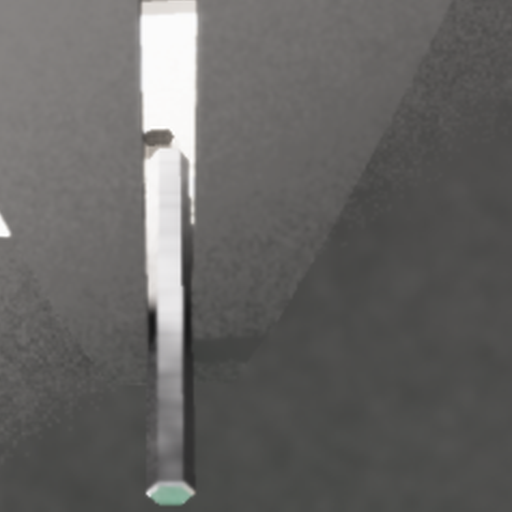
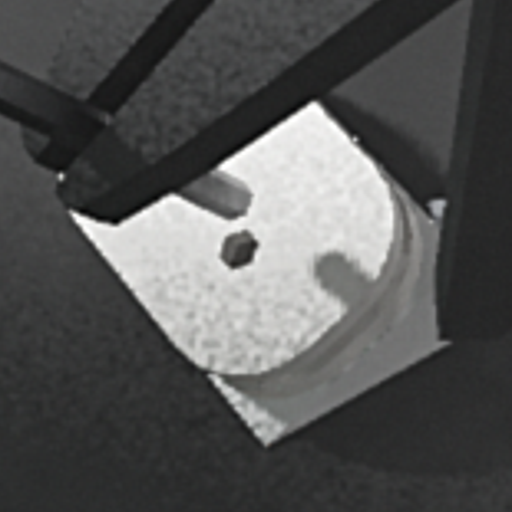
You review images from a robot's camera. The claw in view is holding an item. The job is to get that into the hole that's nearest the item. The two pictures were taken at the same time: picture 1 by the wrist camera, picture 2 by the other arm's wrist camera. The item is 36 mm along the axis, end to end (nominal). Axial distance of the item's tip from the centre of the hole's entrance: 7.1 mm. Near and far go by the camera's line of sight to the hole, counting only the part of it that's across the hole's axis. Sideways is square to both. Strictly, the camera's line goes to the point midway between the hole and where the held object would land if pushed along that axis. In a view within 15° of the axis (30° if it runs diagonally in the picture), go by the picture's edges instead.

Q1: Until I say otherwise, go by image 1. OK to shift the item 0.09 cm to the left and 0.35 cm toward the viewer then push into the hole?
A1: No. That move goes the wrong way. Swing the item's tail end 3 degrees to the right and 10 degrees toward the viewer, pivoting on its leading end. Twist it 3 degrees anticlockwise, as seen from its tail end. Move the item 0.09 cm to the left and 0.35 cm away from the viewer. Then guide it straight in.
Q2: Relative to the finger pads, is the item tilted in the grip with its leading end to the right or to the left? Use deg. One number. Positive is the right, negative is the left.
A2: 0
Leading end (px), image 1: (169, 159)
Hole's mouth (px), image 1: (158, 144)
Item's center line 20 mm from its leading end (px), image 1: (169, 331)
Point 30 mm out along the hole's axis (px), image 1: (170, 356)
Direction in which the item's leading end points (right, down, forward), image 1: [-0.01, -0.82, 0.57]
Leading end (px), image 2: (238, 202)
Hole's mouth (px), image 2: (238, 249)
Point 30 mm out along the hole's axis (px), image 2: (81, 118)
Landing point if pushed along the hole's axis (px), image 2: (271, 231)
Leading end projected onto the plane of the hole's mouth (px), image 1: (166, 115)
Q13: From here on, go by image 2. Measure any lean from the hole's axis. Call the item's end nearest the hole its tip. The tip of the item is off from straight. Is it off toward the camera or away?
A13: toward
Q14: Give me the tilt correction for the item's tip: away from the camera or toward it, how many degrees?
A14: Away from the camera, 4°
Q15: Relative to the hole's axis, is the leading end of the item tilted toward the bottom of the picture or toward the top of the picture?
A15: Up
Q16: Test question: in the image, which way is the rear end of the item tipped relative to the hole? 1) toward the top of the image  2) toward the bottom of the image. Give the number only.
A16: 2
